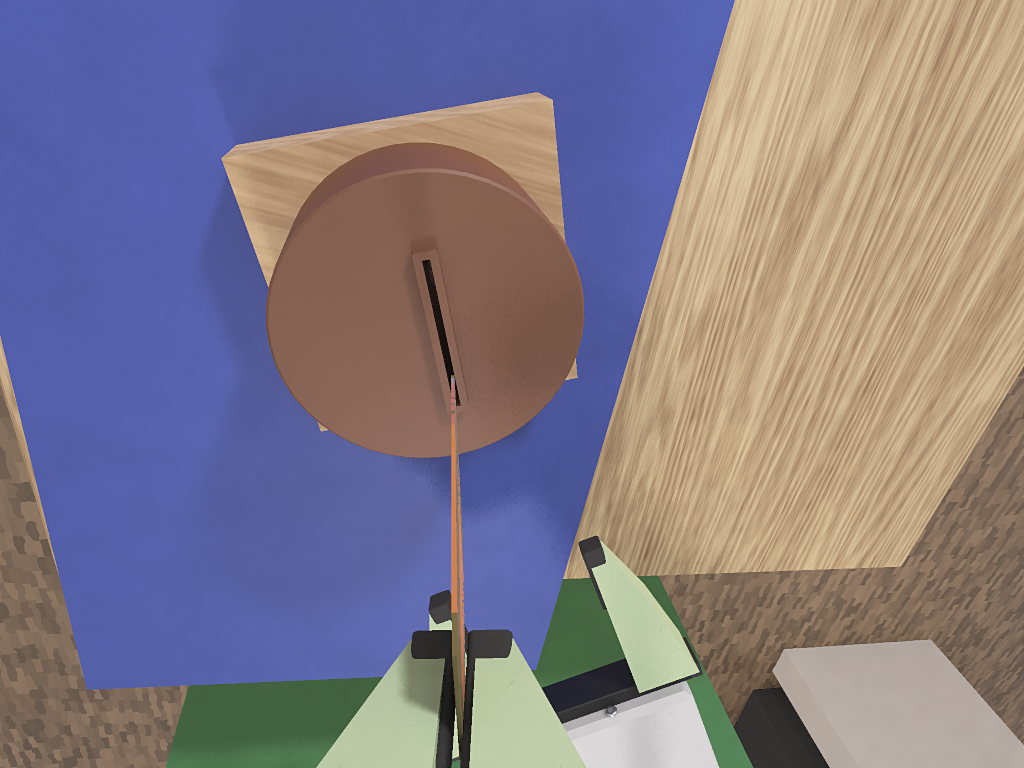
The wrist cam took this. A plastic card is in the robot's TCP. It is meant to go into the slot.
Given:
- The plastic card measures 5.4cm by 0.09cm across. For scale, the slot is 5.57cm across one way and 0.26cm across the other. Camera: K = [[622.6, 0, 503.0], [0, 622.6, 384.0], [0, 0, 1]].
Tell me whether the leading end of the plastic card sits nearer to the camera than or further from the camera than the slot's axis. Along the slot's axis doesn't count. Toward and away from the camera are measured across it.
further
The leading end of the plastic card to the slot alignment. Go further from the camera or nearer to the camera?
nearer
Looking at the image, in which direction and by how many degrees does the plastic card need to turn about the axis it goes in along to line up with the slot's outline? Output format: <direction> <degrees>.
counterclockwise 8
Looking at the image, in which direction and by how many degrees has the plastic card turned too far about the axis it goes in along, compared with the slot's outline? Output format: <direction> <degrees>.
clockwise 8
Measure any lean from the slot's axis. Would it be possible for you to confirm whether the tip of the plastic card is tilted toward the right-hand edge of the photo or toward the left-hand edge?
It is tilted toward the right-hand edge.
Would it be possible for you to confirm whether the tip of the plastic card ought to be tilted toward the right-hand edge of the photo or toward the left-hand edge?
It ought to be tilted toward the left-hand edge.
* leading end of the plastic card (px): (457, 455)
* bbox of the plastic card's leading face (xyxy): [451, 379, 461, 521]
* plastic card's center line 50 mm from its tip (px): (459, 591)
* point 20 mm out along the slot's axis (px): (448, 366)
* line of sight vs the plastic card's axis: 37°
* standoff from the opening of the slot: 43 mm
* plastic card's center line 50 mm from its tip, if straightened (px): (480, 589)
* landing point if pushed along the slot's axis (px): (444, 381)
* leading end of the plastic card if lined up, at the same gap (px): (455, 406)
